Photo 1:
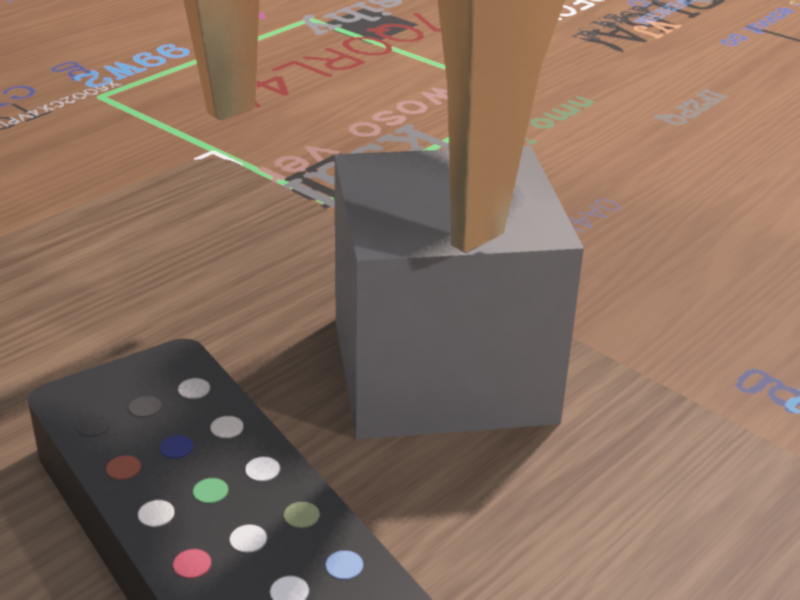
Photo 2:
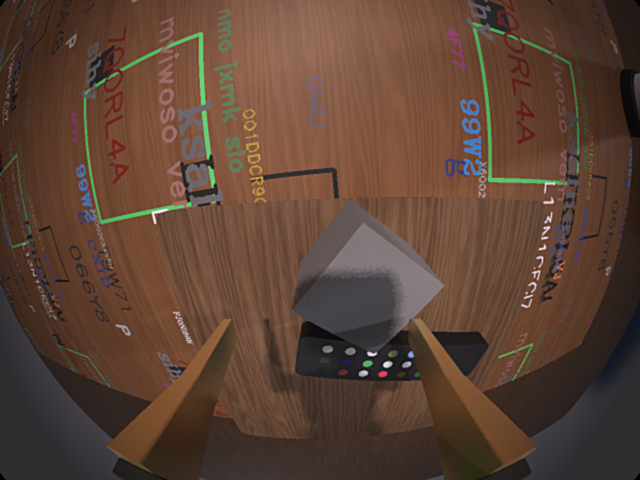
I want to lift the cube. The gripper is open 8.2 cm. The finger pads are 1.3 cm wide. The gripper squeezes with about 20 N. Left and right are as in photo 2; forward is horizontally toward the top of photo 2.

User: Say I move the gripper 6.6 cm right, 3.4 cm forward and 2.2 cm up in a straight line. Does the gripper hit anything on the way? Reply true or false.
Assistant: false
